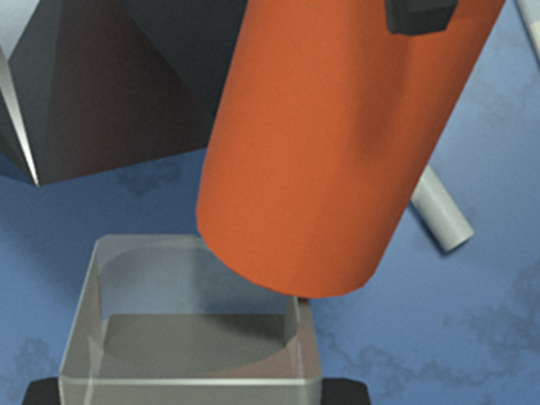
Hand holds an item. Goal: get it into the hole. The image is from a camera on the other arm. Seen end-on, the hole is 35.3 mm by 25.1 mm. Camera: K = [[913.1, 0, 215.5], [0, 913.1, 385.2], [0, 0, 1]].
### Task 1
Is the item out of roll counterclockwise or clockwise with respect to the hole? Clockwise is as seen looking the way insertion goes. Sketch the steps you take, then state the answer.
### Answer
Across its tip, its midline runs from (206, 196) to (363, 237)
Matched to the hole, that would run from (206, 198) to (363, 235)
So it's rolled about 2° clockwise
Final answer: Clockwise
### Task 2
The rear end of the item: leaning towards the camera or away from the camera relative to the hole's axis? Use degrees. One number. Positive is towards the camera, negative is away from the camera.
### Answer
+13
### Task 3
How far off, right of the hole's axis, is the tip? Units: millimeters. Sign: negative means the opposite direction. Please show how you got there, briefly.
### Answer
Tip at (286, 217), hole at (194, 296)
Gap along the axis ≈ 5.4 mm
Pushed straight in, it lands at (284, 254)
Its miss has a component of 89.2 px right
Scale that way ≈ 7.79 px/mm
Offset = 89.2 / 7.79 = 11.5 mm
Final answer: +11.5
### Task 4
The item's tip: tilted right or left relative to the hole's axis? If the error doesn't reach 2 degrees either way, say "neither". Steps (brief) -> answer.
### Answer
Tip at (286, 217)
20 mm back along its center line: (337, 78)
If it were straight, that would be at (292, 59)
The difference has a component of 43.0 px right
At about 8.56 px/mm, that's 43.0 / 8.56 = 5.0 mm
Its rear end leans asin(5.0 / 20) = 14° that way, so its tip points left
Final answer: Left
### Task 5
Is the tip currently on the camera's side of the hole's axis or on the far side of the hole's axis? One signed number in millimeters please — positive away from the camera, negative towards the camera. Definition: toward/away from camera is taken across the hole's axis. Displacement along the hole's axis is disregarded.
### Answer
+12.4
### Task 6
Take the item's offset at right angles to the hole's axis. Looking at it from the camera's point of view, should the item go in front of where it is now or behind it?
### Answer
front
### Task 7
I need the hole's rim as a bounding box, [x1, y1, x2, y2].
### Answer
[87, 238, 299, 371]
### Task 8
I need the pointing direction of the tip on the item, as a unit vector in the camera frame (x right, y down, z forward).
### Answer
[-0.24, 0.67, 0.70]
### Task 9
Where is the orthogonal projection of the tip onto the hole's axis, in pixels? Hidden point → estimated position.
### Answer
(193, 256)
